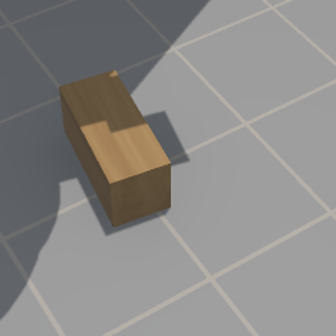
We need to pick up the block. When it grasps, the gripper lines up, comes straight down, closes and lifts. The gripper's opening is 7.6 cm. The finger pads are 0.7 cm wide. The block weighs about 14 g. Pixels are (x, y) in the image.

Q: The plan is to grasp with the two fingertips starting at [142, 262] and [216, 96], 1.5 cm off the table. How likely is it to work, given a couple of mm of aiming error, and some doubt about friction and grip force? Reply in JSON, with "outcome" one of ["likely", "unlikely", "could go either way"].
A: {"outcome": "unlikely"}
